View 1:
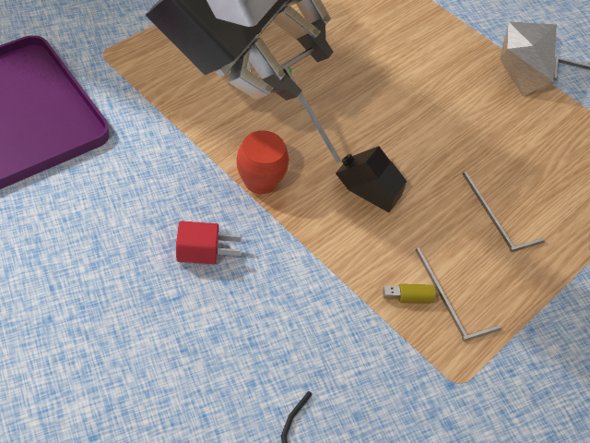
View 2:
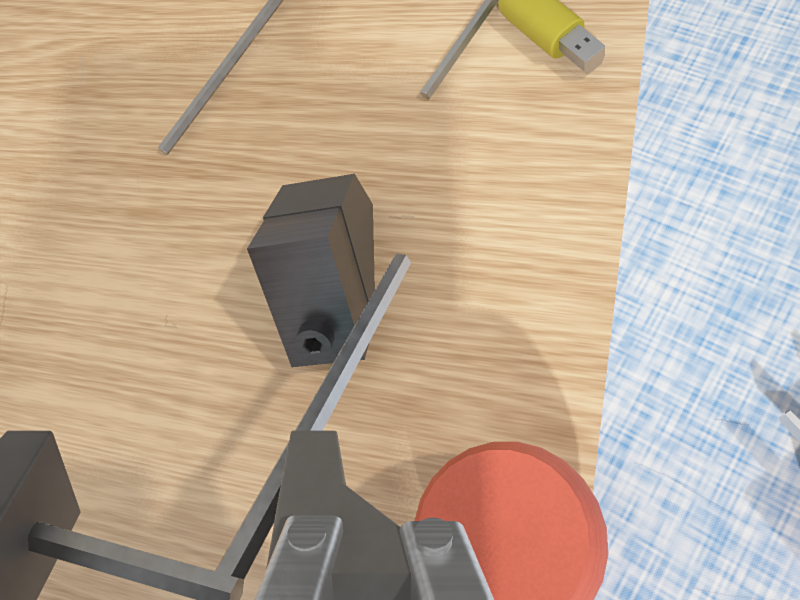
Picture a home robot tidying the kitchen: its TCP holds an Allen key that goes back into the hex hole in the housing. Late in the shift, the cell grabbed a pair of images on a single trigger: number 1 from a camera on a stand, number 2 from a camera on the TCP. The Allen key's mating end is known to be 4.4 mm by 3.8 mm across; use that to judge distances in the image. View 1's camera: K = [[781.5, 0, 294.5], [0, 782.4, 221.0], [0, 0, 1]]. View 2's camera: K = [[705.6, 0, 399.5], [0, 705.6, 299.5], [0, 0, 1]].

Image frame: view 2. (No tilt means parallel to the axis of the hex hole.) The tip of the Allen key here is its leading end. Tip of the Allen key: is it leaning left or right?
Right.
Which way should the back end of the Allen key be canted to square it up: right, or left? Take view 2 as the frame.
It should be canted right.
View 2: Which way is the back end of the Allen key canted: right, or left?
It's canted left.
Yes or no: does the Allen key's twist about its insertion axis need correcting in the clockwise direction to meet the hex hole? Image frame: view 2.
No
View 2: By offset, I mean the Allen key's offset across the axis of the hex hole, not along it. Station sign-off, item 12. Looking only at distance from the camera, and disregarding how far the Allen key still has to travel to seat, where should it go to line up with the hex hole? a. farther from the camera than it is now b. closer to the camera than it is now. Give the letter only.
a
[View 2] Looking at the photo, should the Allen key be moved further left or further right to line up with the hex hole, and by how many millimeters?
Further left, 15 mm
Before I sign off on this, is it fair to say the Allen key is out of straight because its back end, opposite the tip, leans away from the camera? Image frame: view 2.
Yes
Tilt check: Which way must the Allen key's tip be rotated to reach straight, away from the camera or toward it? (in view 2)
The tip must be rotated 5° away from the camera.
